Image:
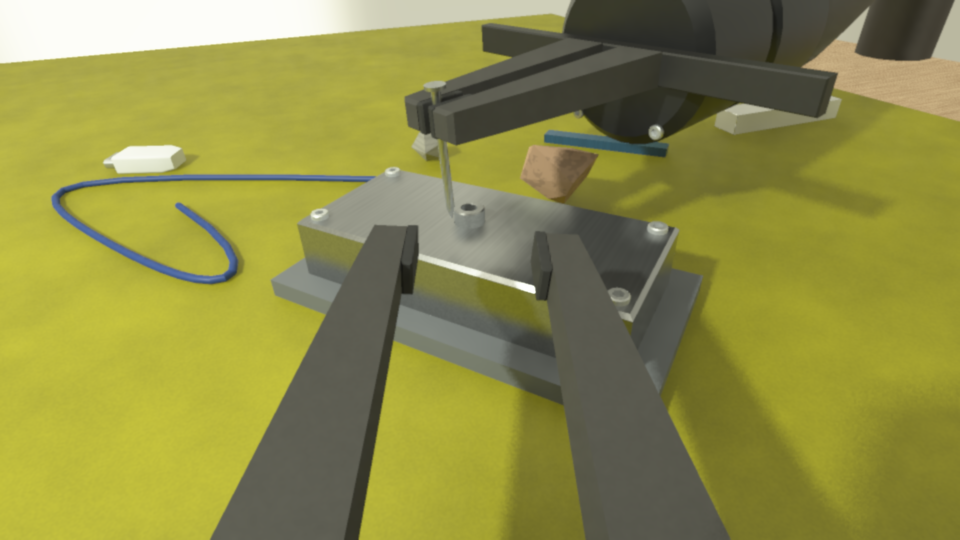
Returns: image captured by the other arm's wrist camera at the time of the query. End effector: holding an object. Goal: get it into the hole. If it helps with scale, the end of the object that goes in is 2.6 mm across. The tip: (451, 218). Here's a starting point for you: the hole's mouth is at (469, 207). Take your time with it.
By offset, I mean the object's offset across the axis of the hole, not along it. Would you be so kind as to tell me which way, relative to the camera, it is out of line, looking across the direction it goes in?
Toward the camera
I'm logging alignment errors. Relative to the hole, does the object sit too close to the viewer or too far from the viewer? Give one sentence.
It sits too close to the viewer.
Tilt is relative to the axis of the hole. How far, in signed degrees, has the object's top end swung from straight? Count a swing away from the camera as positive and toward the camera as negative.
-2°
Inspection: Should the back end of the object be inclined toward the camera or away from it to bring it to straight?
The back end should be inclined 2° away from the camera.
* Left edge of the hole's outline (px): (461, 207)
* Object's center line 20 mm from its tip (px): (443, 155)
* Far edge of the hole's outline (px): (468, 203)
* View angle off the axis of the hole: 64°
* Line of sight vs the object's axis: 60°
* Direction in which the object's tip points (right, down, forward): [0.09, 0.81, 0.58]
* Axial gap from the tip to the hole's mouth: 1 mm
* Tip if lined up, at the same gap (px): (468, 203)
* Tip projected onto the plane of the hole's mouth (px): (452, 222)
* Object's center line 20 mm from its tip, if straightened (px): (447, 154)
